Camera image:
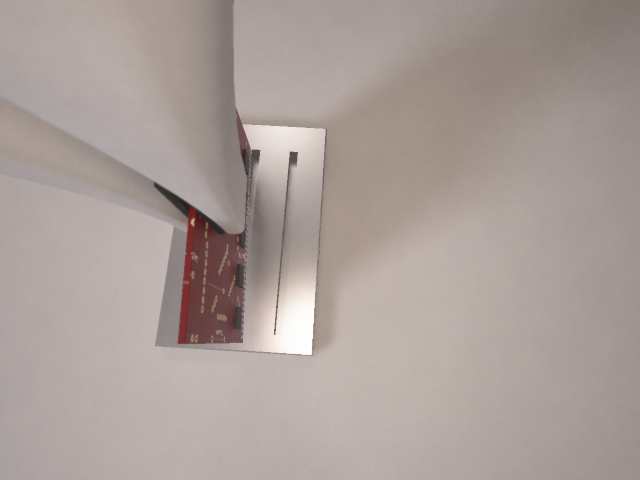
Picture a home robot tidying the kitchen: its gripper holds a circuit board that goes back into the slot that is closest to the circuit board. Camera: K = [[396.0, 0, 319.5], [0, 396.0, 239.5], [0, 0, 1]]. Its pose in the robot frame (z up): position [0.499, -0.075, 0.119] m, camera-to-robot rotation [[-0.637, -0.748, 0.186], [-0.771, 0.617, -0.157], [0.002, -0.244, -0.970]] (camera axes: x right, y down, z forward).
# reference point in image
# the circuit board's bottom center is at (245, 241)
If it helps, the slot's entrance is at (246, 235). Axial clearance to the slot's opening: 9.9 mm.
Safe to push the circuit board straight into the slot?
Not yet. Twist the circuit board 4° clockwise, as seen from its back end. Move the circuit board 1.5 mm left and 4.7 mm up in the image. Then slide it straight in.
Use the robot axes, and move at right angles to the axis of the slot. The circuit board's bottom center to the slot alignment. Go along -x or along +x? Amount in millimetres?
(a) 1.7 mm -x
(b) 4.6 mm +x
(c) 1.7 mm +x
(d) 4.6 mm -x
b
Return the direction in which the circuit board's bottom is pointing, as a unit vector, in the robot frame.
[0.00, 0.00, -1.00]
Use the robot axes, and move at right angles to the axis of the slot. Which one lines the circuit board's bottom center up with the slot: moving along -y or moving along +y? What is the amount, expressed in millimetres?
-y, 1.9 mm
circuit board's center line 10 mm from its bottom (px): (240, 234)
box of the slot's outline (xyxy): [231, 149, 260, 332]
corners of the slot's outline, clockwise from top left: (252, 149), (260, 149), (240, 332), (231, 332)
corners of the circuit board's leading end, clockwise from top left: (247, 154), (251, 154), (243, 338), (238, 338)
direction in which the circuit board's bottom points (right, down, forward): [0.00, 0.25, 0.97]
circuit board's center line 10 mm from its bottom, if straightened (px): (240, 234)
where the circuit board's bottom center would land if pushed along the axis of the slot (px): (249, 247)
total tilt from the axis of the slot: 0°
